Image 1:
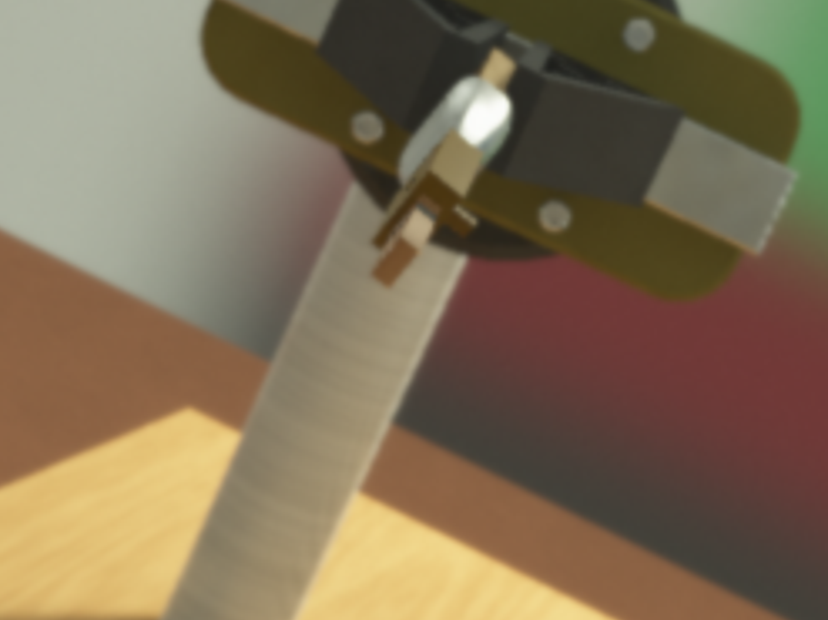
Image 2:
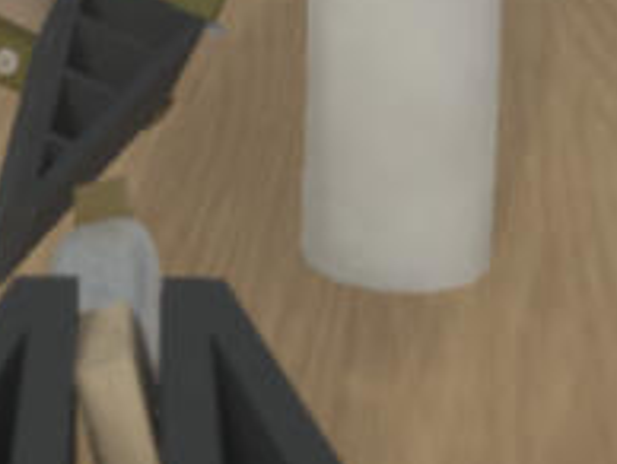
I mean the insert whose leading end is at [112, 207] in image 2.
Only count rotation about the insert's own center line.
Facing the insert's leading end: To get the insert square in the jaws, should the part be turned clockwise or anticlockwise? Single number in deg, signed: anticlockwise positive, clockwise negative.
14
